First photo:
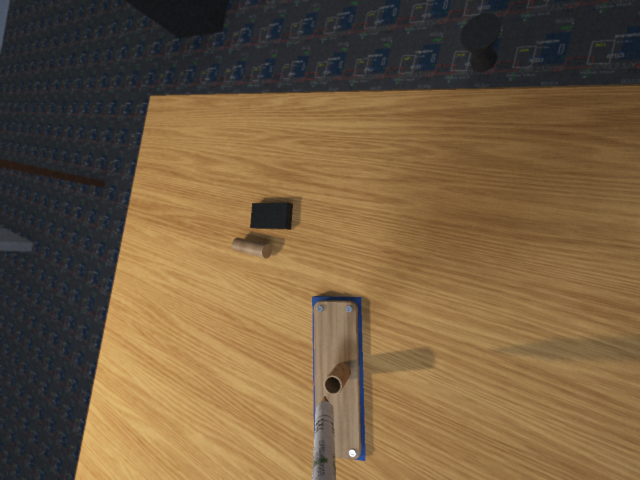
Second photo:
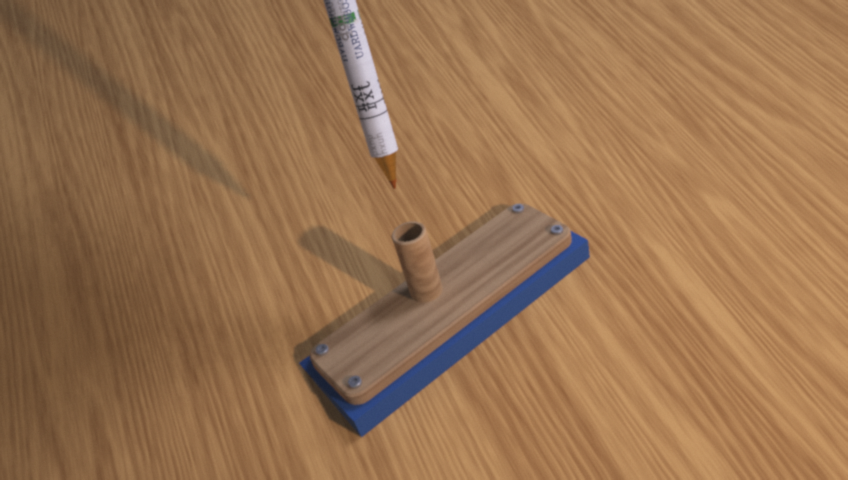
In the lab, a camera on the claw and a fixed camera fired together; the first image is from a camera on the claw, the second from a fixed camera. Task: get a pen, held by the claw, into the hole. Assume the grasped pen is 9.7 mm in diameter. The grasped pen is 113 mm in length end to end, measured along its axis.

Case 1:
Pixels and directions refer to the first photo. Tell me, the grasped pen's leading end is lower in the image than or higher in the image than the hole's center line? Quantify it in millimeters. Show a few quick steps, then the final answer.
Leading end at [324, 396], hole at [332, 385]
Gap along the axis ≈ 20.3 mm
Pushed straight in, it lands at [332, 385]
Its miss has a component of 0.0 px down in the image
Scale that way ≈ 1.59 px/mm
Offset = 0.0 / 1.59 = 0.0 mm
=> 0.0 mm
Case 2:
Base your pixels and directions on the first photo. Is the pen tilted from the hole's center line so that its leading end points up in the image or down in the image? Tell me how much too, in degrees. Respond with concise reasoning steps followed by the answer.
Leading end at [324, 396]
50 mm back along its center line: [324, 455]
If it were straight, that would be at [296, 438]
The difference has a component of 15.7 px down in the image
At about 2.37 px/mm, that's 15.7 / 2.37 = 6.6 mm
Its back end leans asin(6.6 / 50) = 8° that way, so its leading end points up in the image
=> 8° up
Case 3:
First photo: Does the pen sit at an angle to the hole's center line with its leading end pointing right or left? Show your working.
Leading end at [324, 396]
50 mm back along its center line: [324, 455]
If it were straight, that would be at [296, 438]
The difference has a component of 26.9 px right
At about 2.18 px/mm, that's 26.9 / 2.18 = 12.3 mm
Its back end leans asin(12.3 / 50) = 14° that way, so its leading end points left
=> Left
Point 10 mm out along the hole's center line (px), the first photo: [329, 390]
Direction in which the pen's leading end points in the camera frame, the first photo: [0.02, -0.04, 1.00]
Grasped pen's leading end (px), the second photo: [394, 188]
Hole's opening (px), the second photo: [408, 232]
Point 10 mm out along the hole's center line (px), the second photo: [401, 211]
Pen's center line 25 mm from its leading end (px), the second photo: [374, 120]
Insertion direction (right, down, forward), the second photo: [0.22, 0.74, 0.63]
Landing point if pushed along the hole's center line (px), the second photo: [408, 232]
